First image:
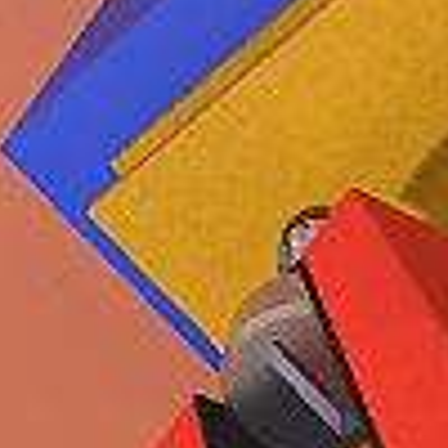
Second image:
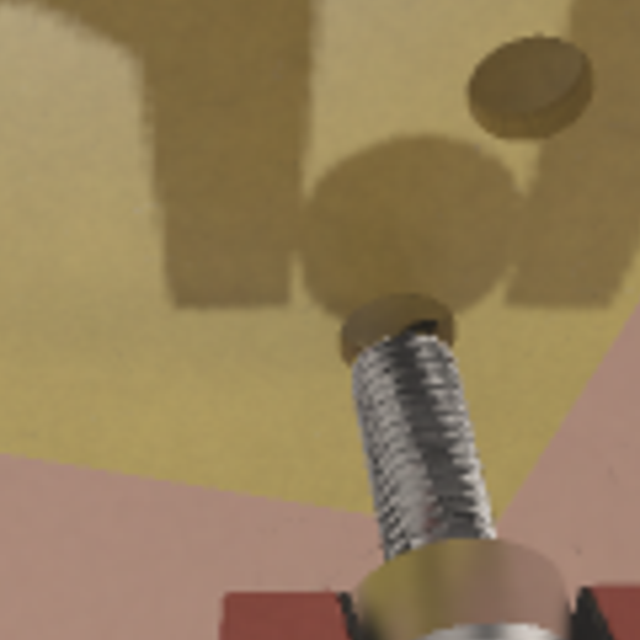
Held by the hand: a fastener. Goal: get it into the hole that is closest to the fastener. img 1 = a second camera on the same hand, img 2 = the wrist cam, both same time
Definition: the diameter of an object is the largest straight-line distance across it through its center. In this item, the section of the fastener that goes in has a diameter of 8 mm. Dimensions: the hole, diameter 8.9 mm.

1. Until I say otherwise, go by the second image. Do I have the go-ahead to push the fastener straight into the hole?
Yes. It's lined up and straight, so push it straight in.
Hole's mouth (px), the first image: (324, 245)
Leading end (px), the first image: (320, 253)
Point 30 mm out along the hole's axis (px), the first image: (314, 375)
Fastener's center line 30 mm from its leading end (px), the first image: (310, 386)
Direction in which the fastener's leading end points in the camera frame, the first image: [0.24, -0.37, 0.90]
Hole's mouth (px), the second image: (397, 337)
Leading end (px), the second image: (402, 368)
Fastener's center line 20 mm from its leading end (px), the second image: (447, 580)
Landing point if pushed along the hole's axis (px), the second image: (396, 341)
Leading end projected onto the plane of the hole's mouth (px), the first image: (320, 243)

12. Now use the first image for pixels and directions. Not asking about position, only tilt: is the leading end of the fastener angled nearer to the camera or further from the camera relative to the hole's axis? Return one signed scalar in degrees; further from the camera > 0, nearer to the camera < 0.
0
